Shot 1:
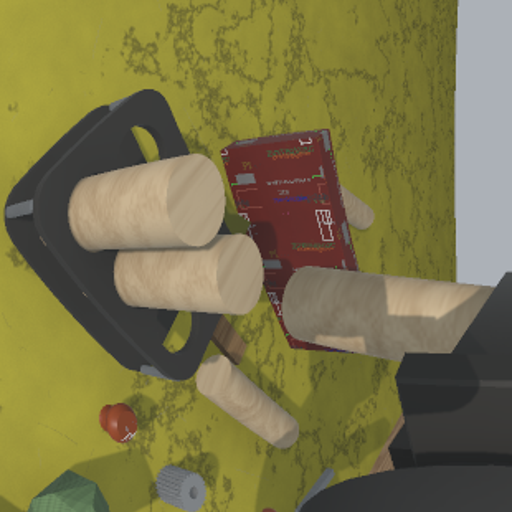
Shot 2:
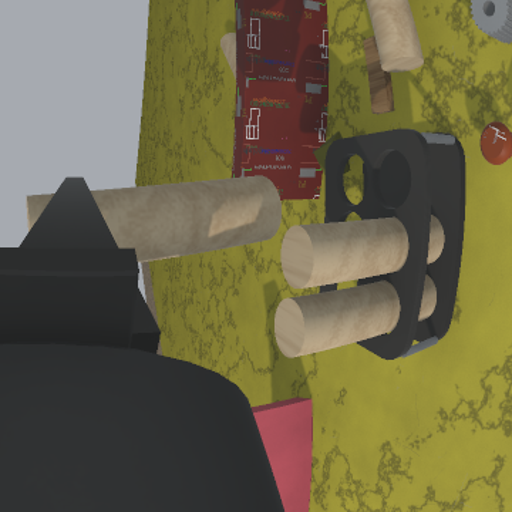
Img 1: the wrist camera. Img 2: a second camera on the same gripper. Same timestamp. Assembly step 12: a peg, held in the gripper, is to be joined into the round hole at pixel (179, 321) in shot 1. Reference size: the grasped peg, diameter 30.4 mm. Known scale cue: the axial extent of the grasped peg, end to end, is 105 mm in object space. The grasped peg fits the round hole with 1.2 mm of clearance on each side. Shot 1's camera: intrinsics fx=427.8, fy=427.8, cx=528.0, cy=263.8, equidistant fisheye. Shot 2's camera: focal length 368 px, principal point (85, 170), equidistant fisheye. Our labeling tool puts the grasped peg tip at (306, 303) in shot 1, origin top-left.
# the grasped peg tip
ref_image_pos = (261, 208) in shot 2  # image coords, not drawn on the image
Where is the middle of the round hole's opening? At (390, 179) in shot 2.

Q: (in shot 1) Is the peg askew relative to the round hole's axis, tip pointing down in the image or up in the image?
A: Up
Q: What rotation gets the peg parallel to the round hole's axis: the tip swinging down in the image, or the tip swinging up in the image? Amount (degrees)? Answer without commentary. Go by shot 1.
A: 6° down
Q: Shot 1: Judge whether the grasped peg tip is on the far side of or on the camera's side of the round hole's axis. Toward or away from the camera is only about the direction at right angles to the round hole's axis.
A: Camera's side
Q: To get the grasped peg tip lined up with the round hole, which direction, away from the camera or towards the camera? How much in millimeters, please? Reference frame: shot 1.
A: 7 mm away
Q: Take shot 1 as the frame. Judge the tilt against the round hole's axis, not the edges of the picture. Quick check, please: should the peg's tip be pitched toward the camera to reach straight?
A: Yes
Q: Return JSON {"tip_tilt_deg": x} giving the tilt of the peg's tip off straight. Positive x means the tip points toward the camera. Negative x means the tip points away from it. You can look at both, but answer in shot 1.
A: {"tip_tilt_deg": -10}
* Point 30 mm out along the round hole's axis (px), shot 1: (219, 325)
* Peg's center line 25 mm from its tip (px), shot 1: (355, 311)
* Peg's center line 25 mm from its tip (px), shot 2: (216, 214)
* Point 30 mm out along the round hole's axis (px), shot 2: (353, 179)
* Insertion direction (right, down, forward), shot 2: [1.00, 0.00, 0.00]
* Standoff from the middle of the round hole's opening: 84 mm
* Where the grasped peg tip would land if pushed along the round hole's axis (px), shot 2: (383, 202)
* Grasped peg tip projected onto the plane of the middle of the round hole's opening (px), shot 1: (170, 296)
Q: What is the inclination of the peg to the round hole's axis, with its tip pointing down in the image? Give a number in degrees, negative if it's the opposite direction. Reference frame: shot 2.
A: -5
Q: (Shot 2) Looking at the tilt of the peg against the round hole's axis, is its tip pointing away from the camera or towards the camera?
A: Away
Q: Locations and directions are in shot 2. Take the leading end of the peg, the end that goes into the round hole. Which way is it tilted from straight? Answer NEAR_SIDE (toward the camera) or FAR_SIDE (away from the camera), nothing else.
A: FAR_SIDE
